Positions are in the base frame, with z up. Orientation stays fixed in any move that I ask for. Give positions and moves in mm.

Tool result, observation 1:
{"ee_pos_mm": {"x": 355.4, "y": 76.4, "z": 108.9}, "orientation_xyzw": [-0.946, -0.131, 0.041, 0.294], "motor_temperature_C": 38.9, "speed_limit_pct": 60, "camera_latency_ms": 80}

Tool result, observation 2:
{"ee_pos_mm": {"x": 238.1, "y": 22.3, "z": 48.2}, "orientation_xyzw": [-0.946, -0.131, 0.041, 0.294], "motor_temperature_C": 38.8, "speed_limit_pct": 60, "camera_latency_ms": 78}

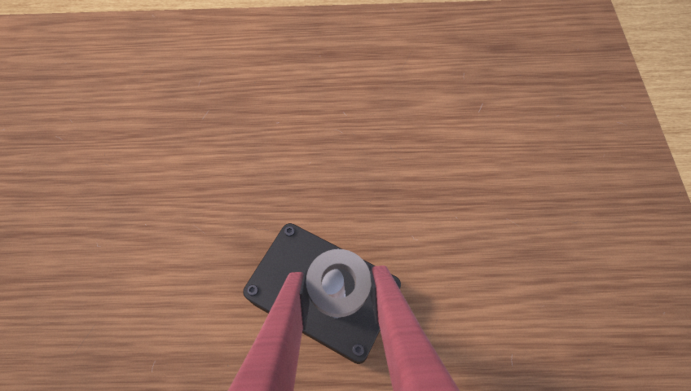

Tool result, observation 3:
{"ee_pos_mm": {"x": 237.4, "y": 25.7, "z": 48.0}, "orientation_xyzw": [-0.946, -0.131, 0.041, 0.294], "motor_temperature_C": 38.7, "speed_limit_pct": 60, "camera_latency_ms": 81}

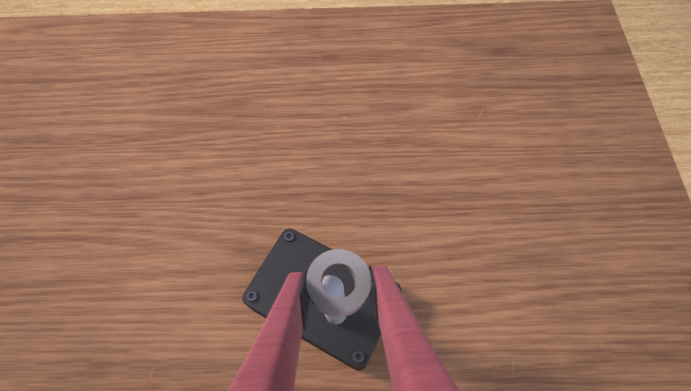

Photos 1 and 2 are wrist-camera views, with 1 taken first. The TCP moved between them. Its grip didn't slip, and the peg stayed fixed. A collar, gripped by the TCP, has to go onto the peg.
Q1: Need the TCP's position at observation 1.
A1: {"x": 355.4, "y": 76.4, "z": 108.9}
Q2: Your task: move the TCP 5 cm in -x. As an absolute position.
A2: {"x": 187.4, "y": 25.7, "z": 48.0}
